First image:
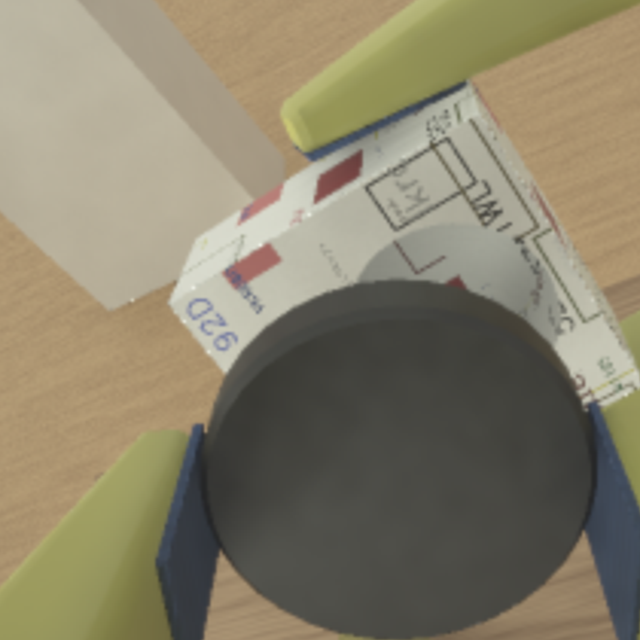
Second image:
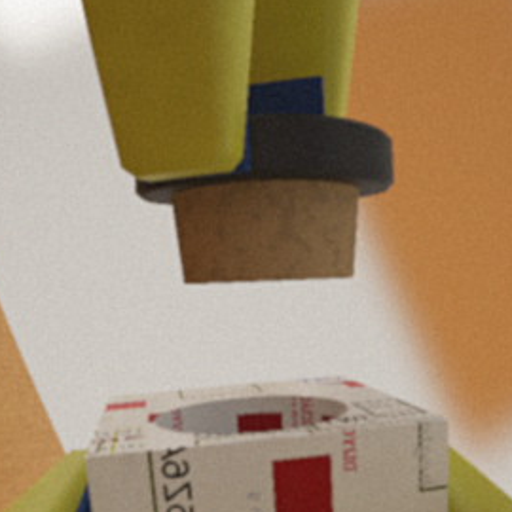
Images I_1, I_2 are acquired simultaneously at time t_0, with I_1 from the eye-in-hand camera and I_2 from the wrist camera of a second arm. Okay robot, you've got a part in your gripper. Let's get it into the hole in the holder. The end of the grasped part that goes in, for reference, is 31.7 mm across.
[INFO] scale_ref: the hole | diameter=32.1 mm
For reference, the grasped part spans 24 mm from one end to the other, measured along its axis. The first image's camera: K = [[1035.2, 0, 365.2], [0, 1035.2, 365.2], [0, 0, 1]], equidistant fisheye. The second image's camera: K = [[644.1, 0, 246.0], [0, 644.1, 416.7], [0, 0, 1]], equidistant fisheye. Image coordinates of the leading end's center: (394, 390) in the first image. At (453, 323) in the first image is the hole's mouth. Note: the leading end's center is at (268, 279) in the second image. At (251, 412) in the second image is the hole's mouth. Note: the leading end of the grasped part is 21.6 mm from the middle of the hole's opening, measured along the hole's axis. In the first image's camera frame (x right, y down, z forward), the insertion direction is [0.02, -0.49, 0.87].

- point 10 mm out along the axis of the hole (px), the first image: (457, 356)
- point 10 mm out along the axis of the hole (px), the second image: (246, 351)
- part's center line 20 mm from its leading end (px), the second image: (263, 166)
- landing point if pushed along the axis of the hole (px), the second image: (277, 402)
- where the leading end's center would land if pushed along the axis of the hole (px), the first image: (393, 317)

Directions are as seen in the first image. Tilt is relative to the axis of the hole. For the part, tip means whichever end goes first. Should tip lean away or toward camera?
toward

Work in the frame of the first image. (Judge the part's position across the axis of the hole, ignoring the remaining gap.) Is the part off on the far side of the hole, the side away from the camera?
No

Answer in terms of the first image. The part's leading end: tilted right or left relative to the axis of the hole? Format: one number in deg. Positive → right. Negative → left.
-1

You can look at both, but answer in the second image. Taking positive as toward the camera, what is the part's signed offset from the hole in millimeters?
-7.8 mm

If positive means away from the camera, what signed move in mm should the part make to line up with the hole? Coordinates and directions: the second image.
-7.8 mm
